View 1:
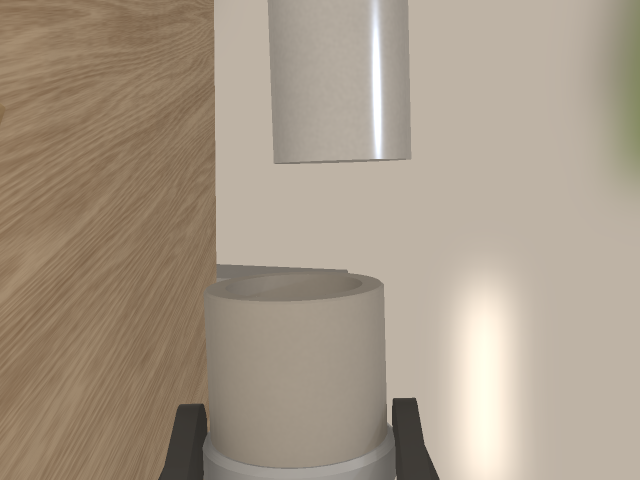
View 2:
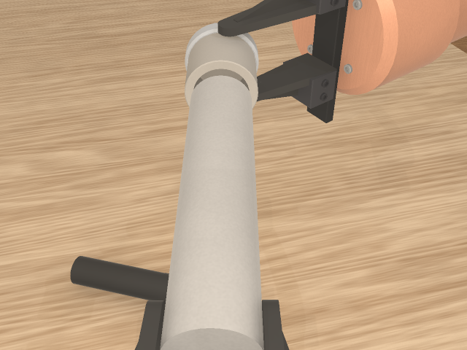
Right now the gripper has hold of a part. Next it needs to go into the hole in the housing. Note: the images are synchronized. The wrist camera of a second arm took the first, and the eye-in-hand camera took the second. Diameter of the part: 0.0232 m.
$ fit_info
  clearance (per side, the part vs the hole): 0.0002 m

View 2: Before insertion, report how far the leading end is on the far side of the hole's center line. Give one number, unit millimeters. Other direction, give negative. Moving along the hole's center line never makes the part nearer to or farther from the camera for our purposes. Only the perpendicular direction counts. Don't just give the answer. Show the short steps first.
View 2: leading end at (221, 102), hole at (221, 94)
View 1: leading end at (342, 161), hole at (294, 284)
Let g be the gap along the axis, d the offset away from view 2's camera, and s the offset to the right in view 2
s ≈ 0.0 mm
In view 2 it looks 3.2 mm out along the axis: 0.52 g + 0.85 d = 3.2
In view 1 it looks 20.4 mm out along the axis: 0.99 g + 0.02 d - 0.16 s = 20.4
Solving: g = 20.8 mm, d = -9.0 mm
So: -9.0
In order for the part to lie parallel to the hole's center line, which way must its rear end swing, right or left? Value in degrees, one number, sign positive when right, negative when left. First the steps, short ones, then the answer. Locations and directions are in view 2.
Leading end at (221, 102)
50 mm back along its center line: (218, 192)
If it were straight, that would be at (219, 192)
The difference has a component of 1.8 px left
At about 3.32 px/mm, that's 1.8 / 3.32 = 0.5 mm
Its rear end leans asin(0.5 / 50) = 1° that way, so its leading end points right
So: 1
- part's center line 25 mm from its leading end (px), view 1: (337, 9)
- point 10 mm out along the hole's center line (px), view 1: (292, 226)
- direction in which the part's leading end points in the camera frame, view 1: [0.03, 1.00, 0.09]
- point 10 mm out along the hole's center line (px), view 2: (221, 107)
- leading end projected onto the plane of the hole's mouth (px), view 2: (221, 75)
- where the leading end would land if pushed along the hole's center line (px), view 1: (345, 283)
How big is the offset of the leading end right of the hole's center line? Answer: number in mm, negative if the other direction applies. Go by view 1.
8.9
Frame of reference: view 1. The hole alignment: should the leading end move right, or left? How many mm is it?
left, 8.9 mm
